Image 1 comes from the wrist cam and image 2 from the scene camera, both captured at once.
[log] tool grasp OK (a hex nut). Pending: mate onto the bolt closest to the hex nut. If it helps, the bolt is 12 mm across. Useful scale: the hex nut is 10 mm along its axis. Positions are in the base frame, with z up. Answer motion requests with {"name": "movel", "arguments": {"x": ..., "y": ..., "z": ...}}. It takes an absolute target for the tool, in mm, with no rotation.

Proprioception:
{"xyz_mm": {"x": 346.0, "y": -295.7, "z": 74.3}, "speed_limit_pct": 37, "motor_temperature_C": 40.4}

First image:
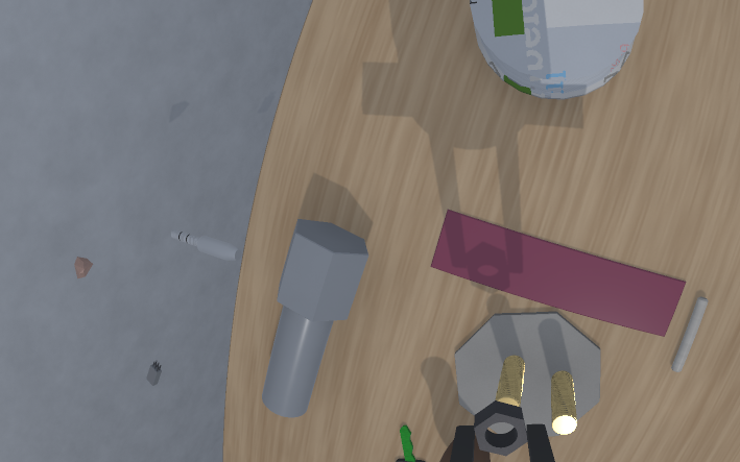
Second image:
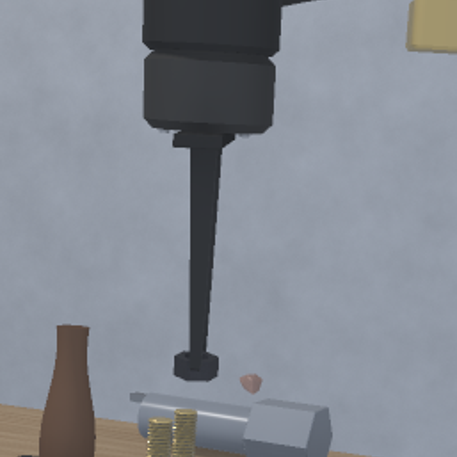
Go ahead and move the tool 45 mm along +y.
{"name": "movel", "arguments": {"x": 346.0, "y": -250.7, "z": 74.3}}
